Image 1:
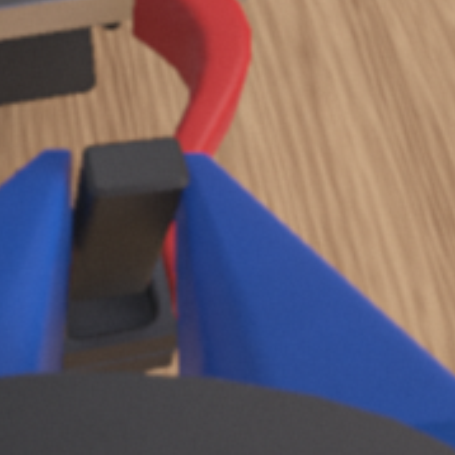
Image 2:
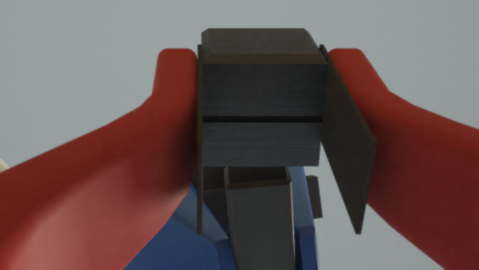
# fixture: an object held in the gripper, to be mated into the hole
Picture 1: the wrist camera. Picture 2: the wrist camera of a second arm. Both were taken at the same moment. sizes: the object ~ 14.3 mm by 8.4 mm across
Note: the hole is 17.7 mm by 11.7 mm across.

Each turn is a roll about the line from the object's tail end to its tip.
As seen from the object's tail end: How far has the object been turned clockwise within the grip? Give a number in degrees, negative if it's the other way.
-13
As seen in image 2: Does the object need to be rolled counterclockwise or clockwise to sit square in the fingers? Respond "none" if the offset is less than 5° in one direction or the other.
Counterclockwise
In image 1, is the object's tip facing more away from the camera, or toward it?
Away
